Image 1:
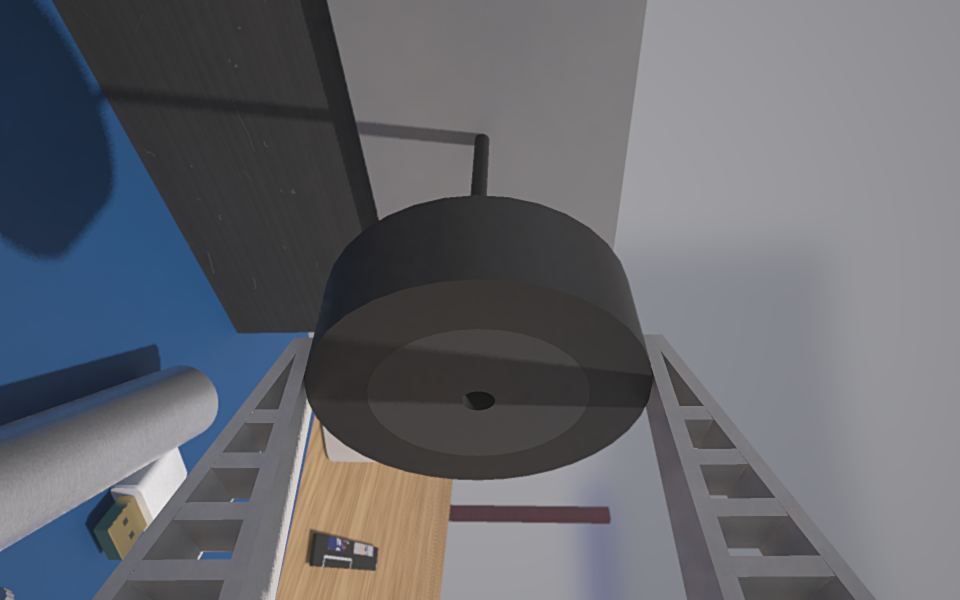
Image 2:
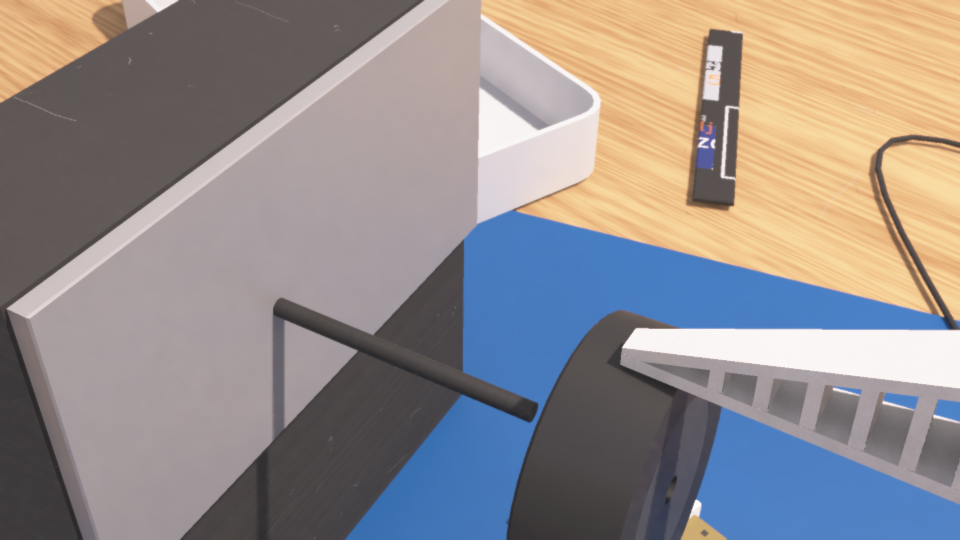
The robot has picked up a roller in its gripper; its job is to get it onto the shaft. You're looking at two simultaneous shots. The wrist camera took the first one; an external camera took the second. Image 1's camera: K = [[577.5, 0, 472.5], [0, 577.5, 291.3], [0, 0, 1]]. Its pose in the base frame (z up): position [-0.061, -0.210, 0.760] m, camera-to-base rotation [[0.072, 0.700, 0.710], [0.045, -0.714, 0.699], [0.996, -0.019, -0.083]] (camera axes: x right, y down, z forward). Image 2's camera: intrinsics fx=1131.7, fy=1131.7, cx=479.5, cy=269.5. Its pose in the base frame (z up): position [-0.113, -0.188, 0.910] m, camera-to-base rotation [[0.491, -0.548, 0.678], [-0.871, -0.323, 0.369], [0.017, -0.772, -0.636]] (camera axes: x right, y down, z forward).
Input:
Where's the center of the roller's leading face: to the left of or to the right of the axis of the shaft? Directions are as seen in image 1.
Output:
Right
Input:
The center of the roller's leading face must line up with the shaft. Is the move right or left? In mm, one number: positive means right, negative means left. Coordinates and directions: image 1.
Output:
-1.2
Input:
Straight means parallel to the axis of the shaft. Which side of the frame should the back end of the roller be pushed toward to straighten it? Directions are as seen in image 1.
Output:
Left
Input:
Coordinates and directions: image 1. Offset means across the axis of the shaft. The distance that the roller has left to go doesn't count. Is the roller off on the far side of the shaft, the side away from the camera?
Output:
No
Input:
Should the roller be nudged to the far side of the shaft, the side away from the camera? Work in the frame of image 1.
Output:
Yes
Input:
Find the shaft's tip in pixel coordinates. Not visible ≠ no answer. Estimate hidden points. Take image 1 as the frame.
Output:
(472, 294)
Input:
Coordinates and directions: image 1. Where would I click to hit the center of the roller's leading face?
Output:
(477, 314)
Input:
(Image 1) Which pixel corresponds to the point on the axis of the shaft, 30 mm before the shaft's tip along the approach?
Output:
(464, 418)
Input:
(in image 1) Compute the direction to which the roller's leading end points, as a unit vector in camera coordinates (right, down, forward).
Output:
[0.00, -0.71, 0.70]
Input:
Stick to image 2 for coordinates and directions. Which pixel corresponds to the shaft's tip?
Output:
(533, 412)
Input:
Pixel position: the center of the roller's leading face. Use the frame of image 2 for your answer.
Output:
(574, 452)
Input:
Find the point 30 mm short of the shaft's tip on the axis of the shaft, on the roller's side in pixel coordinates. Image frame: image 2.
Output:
(678, 473)
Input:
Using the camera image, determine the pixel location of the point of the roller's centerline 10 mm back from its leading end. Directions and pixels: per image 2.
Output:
(624, 472)
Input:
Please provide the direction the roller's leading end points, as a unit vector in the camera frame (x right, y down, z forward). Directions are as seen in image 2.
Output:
[-0.87, -0.28, 0.40]
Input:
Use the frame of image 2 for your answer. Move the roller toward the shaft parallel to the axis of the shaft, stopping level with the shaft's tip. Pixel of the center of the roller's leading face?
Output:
(517, 428)
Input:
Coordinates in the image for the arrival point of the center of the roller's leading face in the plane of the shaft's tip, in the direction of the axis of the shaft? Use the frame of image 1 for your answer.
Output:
(479, 270)
